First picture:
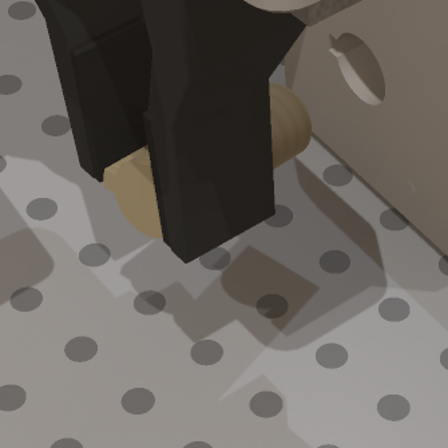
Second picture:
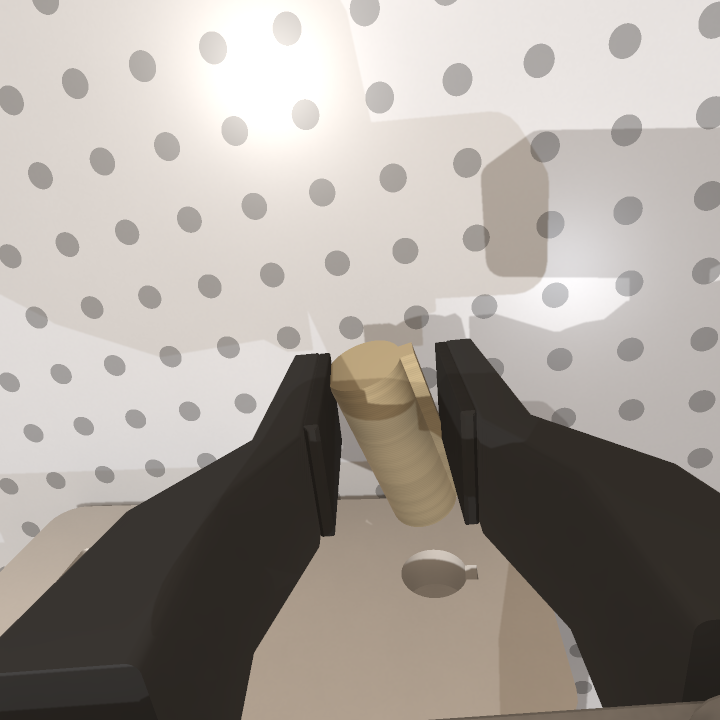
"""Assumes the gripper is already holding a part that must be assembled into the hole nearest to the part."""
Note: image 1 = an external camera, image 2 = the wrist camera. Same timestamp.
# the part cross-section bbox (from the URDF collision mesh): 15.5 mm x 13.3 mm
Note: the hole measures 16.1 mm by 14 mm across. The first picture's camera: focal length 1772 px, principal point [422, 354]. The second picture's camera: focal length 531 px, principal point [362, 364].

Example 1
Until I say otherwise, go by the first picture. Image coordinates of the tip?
[281, 119]
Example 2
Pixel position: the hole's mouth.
[360, 69]
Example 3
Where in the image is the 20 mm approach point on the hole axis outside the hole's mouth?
[270, 117]
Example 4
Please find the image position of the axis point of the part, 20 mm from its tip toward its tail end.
[206, 163]
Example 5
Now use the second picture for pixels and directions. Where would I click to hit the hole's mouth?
[434, 572]
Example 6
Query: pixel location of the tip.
[424, 499]
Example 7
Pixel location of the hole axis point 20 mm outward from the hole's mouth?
[428, 494]
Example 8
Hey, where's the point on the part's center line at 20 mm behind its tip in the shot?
[392, 429]
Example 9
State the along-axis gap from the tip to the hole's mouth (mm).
18
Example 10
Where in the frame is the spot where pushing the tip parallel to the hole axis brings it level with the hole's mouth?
[429, 570]
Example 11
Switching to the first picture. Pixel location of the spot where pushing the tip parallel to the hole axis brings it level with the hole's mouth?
[363, 75]
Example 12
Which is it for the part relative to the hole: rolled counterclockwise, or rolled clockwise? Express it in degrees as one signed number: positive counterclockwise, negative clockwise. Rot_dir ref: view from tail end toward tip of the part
6
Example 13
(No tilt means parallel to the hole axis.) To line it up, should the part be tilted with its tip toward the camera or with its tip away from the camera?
Tilt it 19° with its tip toward the camera.
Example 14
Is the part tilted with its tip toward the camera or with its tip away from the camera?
It's tilted 19° with its tip away from the camera.
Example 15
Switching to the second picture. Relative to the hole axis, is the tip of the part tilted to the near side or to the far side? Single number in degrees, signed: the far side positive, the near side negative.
13
